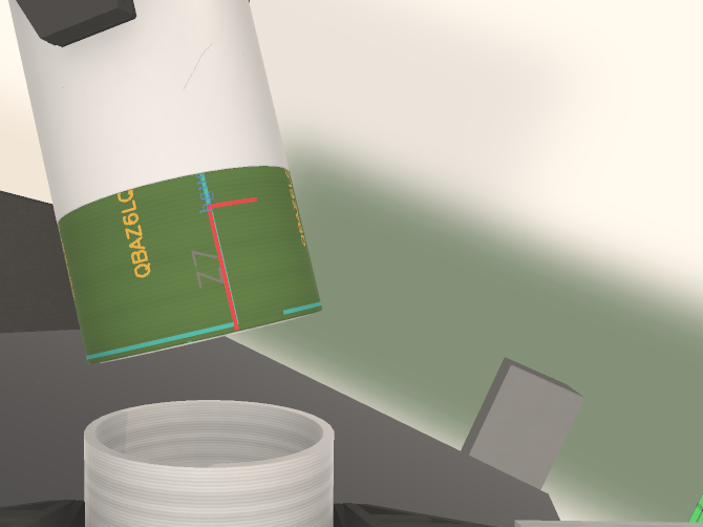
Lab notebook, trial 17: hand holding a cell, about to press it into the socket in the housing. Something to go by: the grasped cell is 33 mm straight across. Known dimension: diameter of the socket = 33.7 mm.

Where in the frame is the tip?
[206, 338]

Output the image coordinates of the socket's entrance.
[209, 428]

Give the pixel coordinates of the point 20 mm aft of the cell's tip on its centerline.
[174, 198]

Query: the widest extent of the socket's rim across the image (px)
228

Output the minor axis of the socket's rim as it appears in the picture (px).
61

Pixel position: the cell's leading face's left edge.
[89, 365]

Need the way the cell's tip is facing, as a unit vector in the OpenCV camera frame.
[0.22, 0.97, -0.06]

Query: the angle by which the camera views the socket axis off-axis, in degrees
75

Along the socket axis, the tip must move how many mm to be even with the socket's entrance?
14.6 mm

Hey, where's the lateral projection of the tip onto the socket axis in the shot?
[209, 331]

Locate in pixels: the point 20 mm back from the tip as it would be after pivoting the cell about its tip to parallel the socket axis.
[206, 193]

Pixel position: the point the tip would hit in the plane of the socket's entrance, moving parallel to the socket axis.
[206, 442]

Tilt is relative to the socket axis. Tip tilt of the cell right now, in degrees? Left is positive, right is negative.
-13°

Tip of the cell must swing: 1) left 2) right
1

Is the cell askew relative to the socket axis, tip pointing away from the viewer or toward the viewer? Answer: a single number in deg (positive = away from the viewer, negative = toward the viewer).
-8

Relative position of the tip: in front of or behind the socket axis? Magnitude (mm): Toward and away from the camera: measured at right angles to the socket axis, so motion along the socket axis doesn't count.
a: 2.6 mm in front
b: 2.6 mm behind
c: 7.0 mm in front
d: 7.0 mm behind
c

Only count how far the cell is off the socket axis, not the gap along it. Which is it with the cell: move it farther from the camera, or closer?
Move it farther from the camera, 7.0 mm.
